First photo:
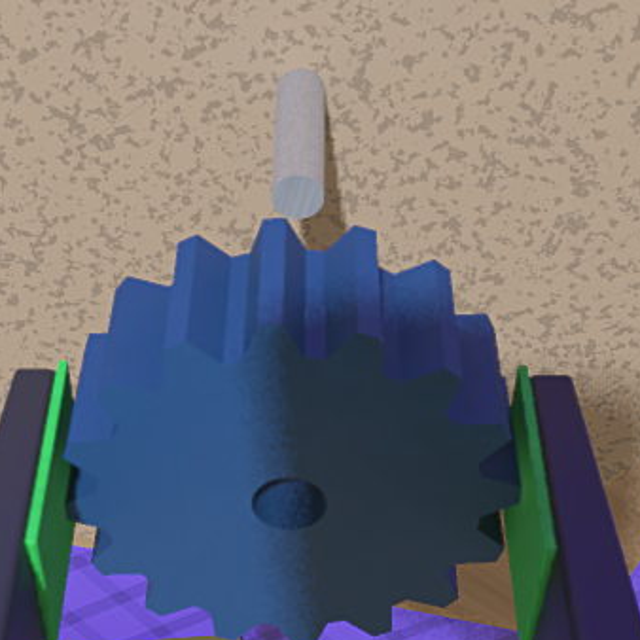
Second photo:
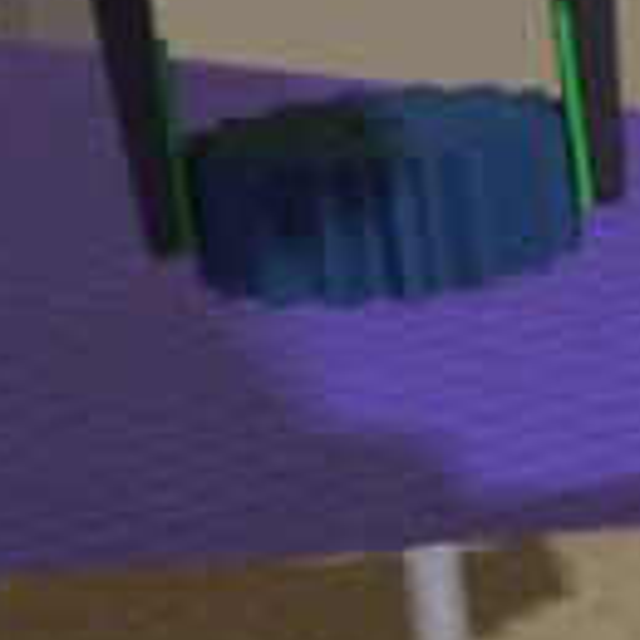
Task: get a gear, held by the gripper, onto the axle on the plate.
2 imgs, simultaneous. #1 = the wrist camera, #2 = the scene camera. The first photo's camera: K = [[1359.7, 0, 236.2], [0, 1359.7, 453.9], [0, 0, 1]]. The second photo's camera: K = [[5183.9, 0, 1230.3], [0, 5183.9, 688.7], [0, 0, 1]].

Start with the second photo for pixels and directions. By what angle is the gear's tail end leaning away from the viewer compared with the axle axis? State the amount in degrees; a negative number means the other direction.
-2.0
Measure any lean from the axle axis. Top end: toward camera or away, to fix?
away
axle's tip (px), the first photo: [297, 197]
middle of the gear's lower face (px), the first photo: [291, 394]
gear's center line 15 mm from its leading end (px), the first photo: [289, 495]
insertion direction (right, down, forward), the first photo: [0.05, -0.72, 0.69]
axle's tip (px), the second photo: [430, 552]
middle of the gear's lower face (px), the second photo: [392, 261]
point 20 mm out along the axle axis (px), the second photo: [409, 387]
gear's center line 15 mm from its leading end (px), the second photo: [376, 134]
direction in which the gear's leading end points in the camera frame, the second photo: [0.08, 0.95, 0.32]
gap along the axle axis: 35.0 mm
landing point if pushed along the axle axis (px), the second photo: [430, 551]
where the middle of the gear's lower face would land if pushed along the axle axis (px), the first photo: [297, 198]
